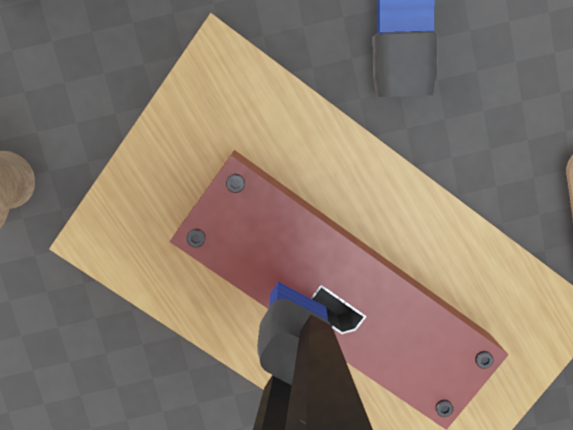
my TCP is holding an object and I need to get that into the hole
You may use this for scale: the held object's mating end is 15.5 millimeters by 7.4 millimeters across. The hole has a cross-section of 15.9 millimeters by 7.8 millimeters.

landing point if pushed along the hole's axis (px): (294, 297)
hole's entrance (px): (335, 312)
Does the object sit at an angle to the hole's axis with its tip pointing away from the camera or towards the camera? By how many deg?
towards, 4.4°
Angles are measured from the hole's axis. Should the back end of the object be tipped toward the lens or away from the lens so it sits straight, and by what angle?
Toward the lens, 4.4°
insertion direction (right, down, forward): [-0.04, -0.20, 0.98]
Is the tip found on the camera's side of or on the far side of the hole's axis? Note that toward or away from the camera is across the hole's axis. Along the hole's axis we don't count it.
camera's side
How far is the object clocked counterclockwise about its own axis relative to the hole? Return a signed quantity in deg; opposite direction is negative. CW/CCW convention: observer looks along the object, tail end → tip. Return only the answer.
6.2
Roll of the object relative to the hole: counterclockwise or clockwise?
counterclockwise
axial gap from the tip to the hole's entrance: 6.4 mm
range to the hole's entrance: 19.3 cm
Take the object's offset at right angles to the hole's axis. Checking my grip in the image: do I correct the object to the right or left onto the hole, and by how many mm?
Right, 10.6 mm
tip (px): (295, 304)
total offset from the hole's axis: 12.7 mm
